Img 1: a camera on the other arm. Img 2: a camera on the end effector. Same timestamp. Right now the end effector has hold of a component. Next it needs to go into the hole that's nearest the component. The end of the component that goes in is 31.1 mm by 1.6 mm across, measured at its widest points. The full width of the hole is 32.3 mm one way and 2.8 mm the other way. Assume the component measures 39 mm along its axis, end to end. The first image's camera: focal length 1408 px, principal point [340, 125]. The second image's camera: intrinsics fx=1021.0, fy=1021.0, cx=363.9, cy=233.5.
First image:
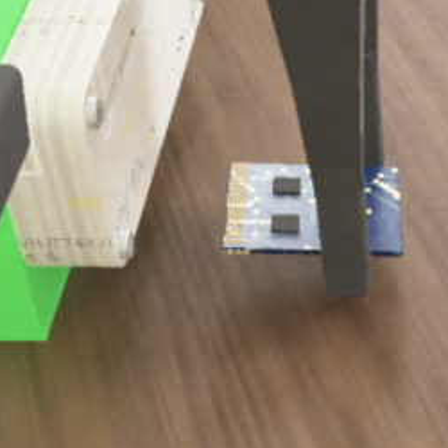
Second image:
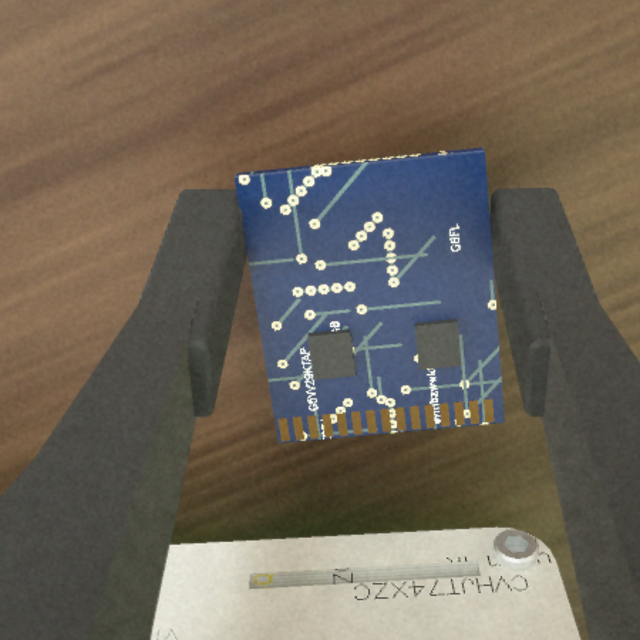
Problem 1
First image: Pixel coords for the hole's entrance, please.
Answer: [140, 170]
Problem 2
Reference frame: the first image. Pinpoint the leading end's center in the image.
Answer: [227, 206]
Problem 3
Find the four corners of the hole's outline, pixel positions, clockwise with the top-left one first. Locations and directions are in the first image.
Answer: [153, 121], [155, 131], [126, 223], [124, 213]
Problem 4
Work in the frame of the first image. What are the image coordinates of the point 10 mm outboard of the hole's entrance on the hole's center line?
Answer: [183, 170]
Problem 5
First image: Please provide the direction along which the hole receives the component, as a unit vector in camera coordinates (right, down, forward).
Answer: [-0.99, 0.01, 0.12]
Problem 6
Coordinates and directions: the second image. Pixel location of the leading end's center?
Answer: [390, 430]
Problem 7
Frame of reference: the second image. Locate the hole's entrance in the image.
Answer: [364, 574]
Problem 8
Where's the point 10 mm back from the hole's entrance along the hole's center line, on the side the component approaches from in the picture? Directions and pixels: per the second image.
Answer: [364, 521]
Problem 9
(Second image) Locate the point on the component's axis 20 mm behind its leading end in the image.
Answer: [375, 299]
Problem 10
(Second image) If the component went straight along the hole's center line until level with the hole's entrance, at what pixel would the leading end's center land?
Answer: [389, 537]
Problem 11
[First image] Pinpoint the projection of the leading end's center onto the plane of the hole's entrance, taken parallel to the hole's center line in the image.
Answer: [141, 206]
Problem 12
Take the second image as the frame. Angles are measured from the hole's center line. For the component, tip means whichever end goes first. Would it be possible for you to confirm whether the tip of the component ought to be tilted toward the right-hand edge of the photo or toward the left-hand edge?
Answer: It ought to be tilted toward the left-hand edge.
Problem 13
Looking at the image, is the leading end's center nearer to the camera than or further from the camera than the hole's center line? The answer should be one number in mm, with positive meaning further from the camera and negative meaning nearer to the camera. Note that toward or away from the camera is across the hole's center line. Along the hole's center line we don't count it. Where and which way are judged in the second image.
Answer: 7.3
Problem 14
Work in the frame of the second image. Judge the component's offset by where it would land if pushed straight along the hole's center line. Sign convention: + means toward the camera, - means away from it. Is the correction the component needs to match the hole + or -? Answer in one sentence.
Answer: The correction is +.
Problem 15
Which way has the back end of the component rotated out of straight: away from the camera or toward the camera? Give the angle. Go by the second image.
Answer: Away from the camera, 7°
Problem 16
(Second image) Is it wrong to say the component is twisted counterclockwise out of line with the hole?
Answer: Yes
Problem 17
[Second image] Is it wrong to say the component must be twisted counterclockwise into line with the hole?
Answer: No
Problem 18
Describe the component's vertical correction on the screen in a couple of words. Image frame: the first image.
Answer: Move it up
